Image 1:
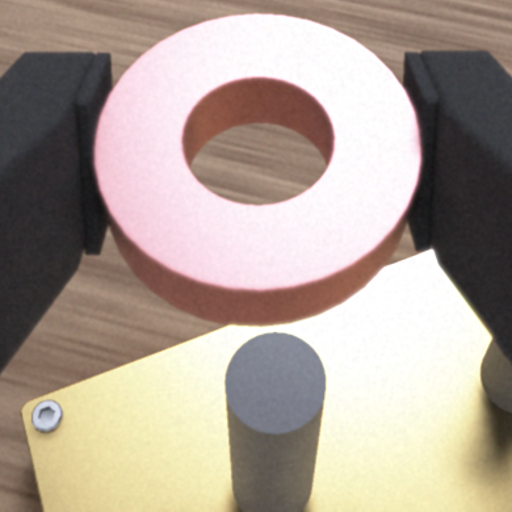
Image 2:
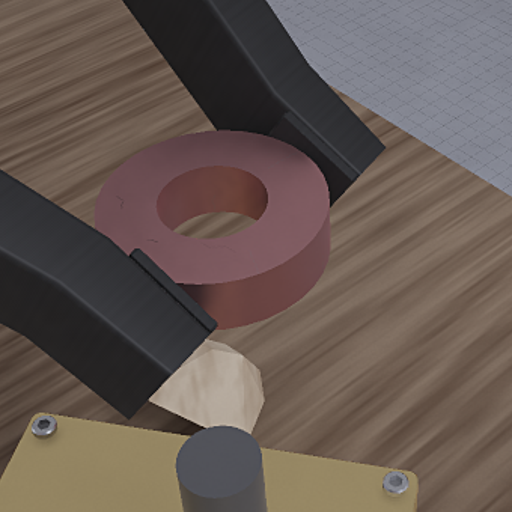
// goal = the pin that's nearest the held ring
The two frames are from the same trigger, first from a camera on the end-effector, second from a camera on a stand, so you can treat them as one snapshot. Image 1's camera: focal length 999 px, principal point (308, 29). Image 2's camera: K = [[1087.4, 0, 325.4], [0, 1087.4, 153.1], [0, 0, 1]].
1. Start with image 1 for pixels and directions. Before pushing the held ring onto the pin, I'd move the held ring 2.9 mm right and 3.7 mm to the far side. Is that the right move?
Not yet. That move goes the wrong way. Shift the held ring 2.9 mm right and 3.7 mm to the near side. Then guide it straight on.

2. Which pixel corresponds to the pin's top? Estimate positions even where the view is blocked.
(275, 380)

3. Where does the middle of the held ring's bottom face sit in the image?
(258, 183)

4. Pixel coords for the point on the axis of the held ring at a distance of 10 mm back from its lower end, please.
(258, 139)

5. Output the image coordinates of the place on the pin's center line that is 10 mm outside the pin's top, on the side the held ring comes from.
(276, 358)

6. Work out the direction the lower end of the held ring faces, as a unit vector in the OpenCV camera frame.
[-0.04, 0.64, 0.77]

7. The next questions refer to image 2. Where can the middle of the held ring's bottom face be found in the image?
(217, 247)

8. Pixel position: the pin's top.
(218, 460)

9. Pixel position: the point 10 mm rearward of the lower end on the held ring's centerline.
(212, 202)

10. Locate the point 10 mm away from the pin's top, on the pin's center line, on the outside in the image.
(214, 429)

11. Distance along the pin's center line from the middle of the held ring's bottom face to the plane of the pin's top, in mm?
58.6 mm

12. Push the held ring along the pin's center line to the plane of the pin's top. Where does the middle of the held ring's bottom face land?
(241, 458)

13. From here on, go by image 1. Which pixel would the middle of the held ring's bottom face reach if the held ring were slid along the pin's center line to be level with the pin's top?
(259, 359)
